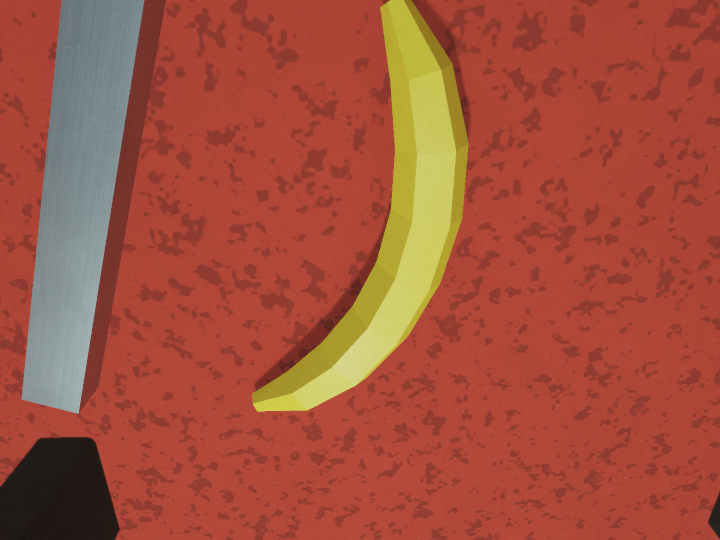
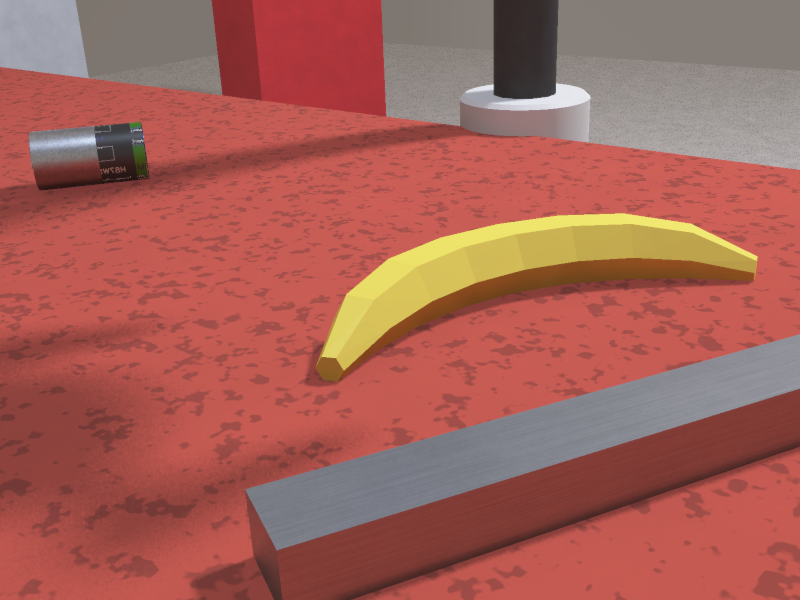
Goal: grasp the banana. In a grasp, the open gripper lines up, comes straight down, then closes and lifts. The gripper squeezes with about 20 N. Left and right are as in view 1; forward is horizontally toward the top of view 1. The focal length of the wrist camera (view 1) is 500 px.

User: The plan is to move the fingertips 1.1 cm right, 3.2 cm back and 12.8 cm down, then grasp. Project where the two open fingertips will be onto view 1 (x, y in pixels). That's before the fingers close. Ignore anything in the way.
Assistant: (288, 295) and (520, 294)

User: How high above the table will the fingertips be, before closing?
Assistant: 0.9 cm

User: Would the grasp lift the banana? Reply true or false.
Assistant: true
